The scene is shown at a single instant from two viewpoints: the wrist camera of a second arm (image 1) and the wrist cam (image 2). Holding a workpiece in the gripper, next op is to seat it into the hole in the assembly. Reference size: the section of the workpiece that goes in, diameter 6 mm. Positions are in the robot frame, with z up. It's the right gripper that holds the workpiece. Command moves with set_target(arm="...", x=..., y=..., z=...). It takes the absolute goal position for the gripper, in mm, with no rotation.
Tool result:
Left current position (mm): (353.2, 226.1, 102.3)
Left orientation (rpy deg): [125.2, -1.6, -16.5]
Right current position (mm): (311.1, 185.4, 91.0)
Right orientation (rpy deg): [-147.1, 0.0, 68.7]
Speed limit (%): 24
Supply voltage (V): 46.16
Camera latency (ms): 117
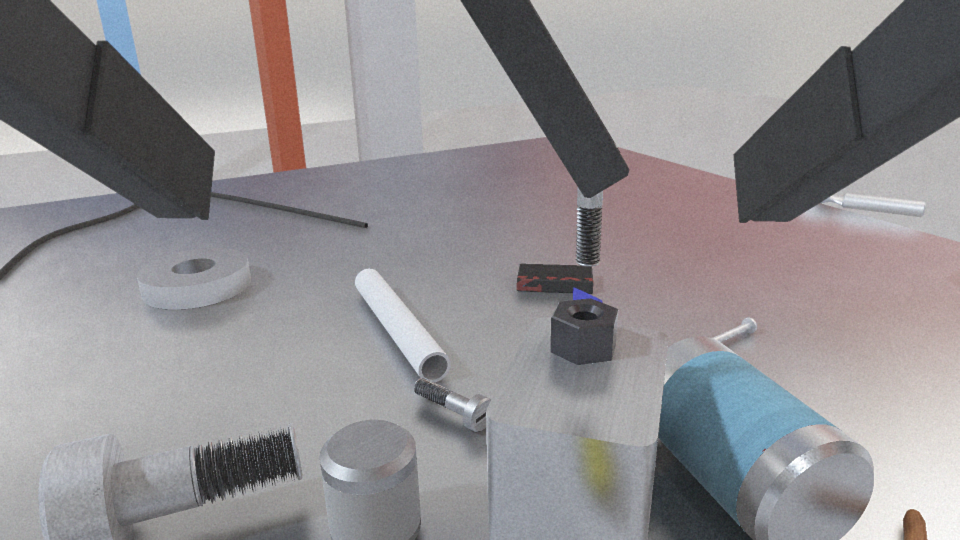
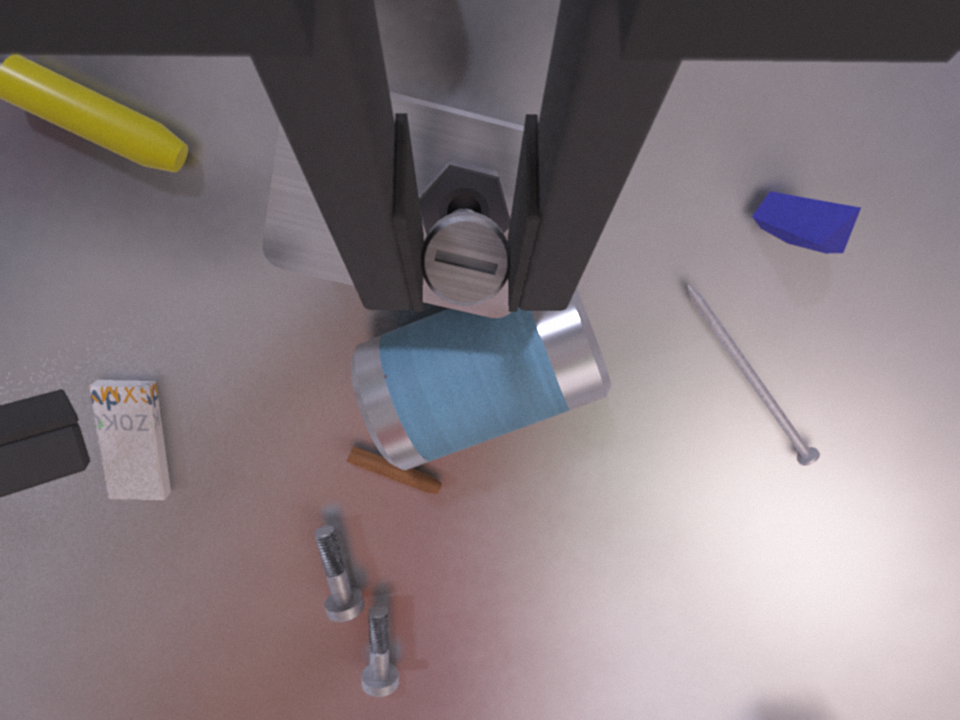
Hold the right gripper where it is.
set_target(arm="right", x=311.1, y=185.4, z=91.0)
